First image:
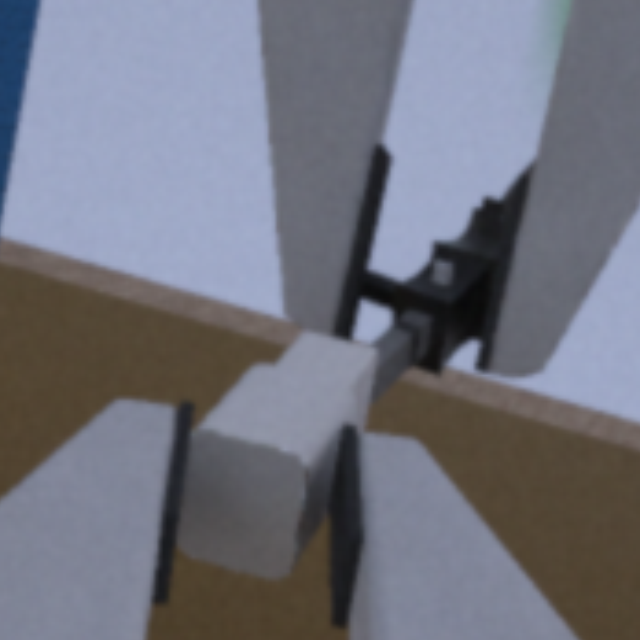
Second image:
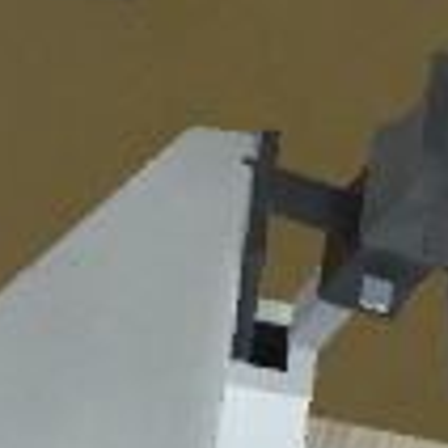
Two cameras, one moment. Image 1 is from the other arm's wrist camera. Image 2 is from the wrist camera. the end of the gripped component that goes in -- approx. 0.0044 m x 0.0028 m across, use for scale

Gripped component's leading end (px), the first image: (362, 382)
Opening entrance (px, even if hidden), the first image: (332, 383)
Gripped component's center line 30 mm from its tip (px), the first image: (481, 271)
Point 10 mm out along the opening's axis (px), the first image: (357, 351)
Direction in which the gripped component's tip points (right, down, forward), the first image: [-0.50, 0.48, -0.72]
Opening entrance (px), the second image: (269, 345)
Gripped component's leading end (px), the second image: (304, 325)
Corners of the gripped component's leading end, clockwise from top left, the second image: (293, 298), (323, 308), (316, 352), (286, 343)
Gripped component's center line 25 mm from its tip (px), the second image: (422, 189)
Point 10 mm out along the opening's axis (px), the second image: (288, 273)
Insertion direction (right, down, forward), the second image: [-0.20, 0.62, 0.76]
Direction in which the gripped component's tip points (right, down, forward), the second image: [-0.39, 0.43, 0.81]
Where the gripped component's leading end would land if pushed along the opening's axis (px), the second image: (298, 347)
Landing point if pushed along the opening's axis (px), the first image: (355, 392)
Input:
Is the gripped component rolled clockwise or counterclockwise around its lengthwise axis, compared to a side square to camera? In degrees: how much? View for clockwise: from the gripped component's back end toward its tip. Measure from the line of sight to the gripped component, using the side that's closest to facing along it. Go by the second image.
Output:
Counterclockwise, 27.6 deg
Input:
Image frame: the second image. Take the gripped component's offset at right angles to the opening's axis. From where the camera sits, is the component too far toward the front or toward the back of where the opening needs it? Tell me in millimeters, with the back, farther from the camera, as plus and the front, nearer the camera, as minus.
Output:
+0.7 mm
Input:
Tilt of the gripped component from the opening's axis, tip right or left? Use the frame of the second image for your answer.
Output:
Left
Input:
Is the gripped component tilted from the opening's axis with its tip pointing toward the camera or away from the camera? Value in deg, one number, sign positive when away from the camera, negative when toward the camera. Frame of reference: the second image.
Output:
8.6
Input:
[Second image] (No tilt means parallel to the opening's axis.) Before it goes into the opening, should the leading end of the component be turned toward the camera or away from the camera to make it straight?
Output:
toward
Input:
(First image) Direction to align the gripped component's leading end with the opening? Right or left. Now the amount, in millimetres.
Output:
Left, 2.4 mm
